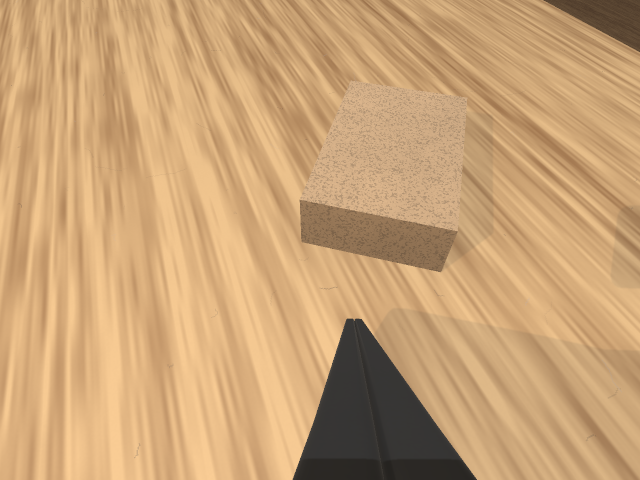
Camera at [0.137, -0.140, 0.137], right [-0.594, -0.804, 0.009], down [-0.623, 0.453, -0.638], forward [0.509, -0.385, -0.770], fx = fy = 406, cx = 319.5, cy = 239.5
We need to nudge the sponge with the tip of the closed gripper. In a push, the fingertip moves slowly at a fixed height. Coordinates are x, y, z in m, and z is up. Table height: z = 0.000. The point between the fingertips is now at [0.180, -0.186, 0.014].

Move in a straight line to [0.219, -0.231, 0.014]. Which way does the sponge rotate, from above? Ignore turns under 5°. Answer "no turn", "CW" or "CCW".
no turn

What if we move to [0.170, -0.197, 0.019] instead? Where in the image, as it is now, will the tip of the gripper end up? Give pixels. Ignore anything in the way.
[399, 330]

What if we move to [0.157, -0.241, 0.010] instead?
[508, 301]

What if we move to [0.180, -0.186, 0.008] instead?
[351, 341]

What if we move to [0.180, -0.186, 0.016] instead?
[353, 331]

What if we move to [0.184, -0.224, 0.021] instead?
[429, 258]

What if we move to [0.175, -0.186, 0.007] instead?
[360, 353]
